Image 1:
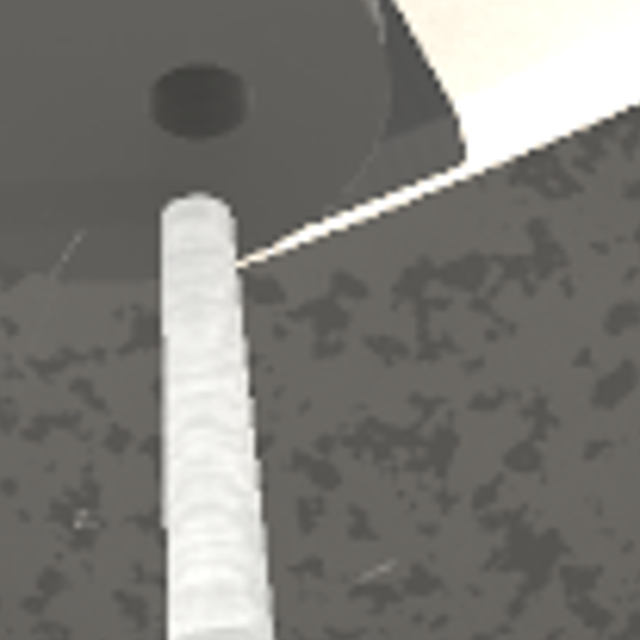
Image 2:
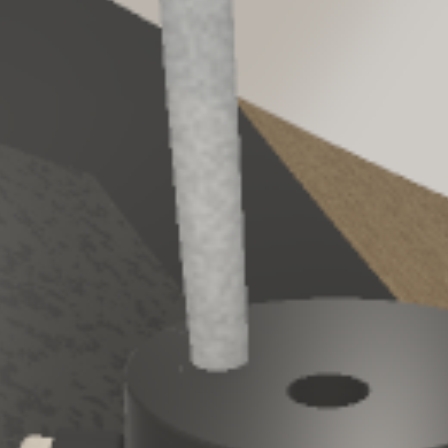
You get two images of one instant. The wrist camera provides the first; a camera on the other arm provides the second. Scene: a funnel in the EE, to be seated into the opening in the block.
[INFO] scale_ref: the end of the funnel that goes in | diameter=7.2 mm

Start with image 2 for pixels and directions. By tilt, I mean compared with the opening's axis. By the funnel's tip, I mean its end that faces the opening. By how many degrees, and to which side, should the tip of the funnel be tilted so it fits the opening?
3° to the left
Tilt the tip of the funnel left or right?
Left
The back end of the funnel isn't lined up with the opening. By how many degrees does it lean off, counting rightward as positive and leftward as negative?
-3°
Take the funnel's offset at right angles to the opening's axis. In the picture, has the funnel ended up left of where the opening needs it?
Yes
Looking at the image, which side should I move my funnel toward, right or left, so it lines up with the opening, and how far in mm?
Right, 10.7 mm
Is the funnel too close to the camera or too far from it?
Too far
